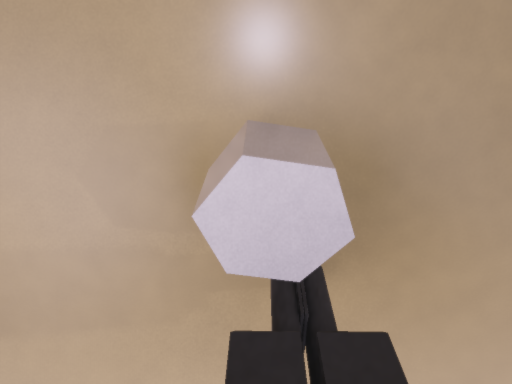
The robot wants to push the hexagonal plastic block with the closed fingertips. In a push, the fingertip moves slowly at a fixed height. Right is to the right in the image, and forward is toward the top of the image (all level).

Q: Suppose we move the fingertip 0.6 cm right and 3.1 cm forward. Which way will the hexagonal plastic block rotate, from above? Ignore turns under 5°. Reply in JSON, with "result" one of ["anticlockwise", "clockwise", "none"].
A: {"result": "anticlockwise"}
